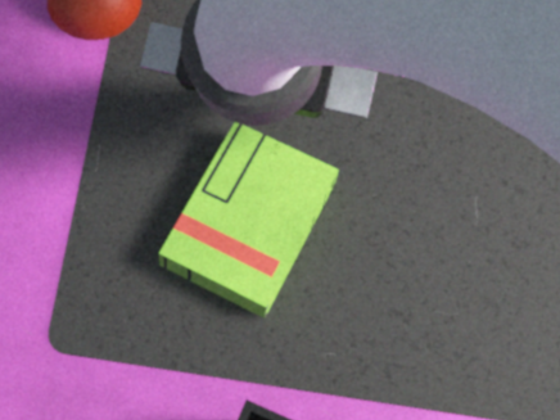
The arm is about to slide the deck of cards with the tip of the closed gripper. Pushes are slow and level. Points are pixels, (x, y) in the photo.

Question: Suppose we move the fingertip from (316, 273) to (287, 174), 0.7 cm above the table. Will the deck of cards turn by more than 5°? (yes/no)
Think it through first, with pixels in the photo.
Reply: In the photo, it goes mostly up.
The center of mass is at (249, 217).
The push's line passes right of the center of mass.
Pushing up, right of the center of mass, turns it counterclockwise.
Answer: yes
